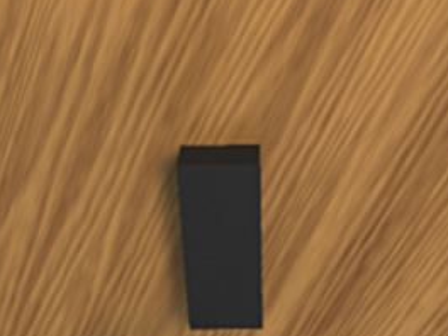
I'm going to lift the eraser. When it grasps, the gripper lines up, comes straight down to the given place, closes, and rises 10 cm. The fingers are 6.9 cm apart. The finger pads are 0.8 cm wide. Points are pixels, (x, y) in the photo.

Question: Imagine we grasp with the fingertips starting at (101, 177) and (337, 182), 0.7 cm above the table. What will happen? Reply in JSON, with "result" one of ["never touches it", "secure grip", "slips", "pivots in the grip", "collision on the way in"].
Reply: {"result": "secure grip"}
